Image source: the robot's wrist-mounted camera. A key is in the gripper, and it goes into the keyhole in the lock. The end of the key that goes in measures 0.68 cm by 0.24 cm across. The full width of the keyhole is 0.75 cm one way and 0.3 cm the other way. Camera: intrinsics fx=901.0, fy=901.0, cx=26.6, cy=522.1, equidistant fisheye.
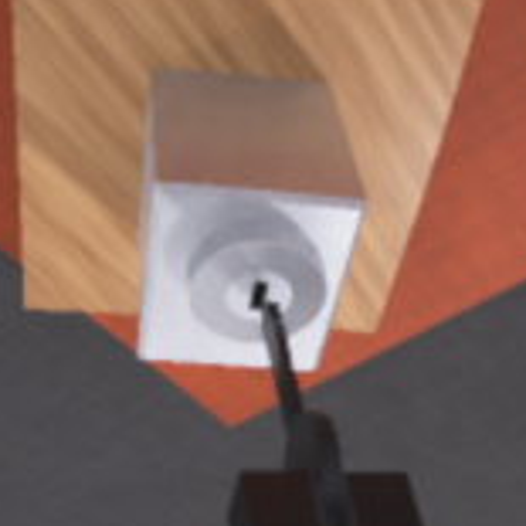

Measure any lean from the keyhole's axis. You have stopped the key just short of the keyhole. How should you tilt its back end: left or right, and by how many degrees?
Left, 5°
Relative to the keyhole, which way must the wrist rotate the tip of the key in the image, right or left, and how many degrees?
Right, 5 degrees
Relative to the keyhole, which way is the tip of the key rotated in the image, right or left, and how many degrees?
Left, 5 degrees
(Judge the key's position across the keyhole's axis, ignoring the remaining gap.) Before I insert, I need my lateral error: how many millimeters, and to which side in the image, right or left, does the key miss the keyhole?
1 mm, right
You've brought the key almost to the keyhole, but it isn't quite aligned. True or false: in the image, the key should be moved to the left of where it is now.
True
